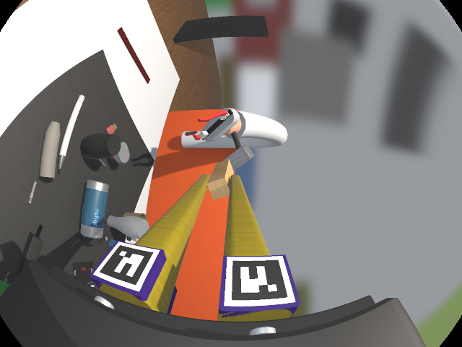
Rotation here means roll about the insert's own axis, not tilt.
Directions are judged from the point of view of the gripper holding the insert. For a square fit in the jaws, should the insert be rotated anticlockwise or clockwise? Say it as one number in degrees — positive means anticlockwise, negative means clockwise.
-21
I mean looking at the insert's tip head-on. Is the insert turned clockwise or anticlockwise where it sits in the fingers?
Clockwise
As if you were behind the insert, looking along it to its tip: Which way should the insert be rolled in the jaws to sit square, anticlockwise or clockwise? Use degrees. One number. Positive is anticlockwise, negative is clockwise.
-21
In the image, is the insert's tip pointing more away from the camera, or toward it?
Away
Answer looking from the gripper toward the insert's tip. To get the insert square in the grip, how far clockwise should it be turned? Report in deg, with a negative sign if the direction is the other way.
21
